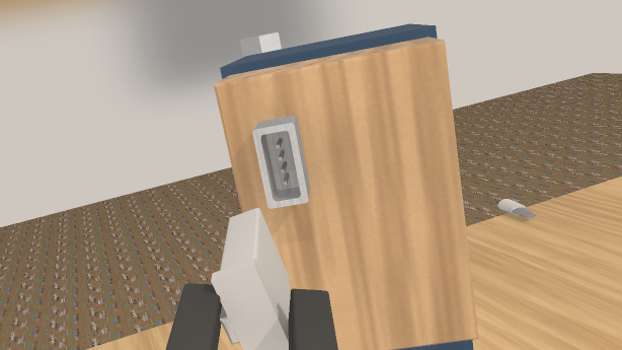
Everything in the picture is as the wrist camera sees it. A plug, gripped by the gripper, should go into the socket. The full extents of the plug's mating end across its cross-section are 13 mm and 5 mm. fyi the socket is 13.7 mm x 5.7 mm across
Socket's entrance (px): (280, 166)
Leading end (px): (259, 248)
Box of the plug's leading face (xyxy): [228, 206, 290, 289]
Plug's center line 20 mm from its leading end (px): (256, 318)
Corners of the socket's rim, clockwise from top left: (259, 135), (288, 130), (301, 197), (273, 202)
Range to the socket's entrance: 12.0 cm
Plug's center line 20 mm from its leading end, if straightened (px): (241, 308)
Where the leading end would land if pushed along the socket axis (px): (276, 195)
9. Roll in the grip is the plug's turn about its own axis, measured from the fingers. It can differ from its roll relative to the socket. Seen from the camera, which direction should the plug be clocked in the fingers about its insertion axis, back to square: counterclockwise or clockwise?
clockwise
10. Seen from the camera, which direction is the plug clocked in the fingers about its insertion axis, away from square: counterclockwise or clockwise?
counterclockwise
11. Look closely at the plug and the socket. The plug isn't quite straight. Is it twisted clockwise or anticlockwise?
anticlockwise
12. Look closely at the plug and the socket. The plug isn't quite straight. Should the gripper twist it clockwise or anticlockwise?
clockwise
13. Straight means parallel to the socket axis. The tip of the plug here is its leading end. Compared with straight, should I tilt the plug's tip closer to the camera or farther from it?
Farther from the camera.
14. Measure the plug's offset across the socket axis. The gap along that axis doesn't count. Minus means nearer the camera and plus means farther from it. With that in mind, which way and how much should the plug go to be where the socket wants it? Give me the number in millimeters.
-6 mm
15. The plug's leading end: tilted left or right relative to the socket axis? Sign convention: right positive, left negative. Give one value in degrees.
-6
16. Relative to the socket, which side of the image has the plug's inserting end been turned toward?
Left
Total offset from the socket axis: 6 mm
